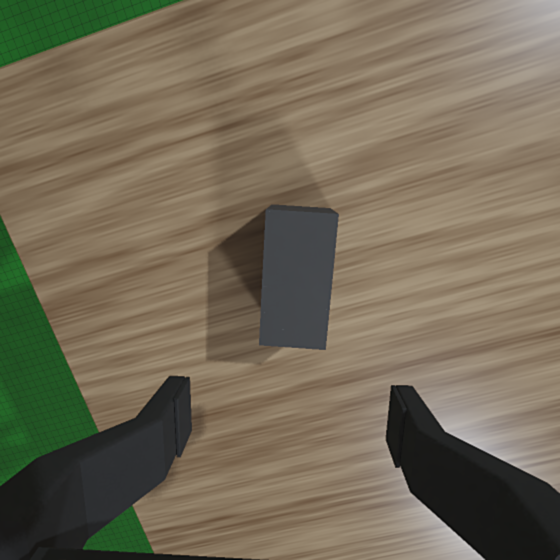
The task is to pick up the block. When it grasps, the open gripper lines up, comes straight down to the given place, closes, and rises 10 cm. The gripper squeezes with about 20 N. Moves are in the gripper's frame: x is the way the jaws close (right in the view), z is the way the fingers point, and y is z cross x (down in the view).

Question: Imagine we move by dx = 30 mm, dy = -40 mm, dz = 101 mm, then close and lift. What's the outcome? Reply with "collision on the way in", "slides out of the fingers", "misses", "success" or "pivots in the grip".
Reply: collision on the way in
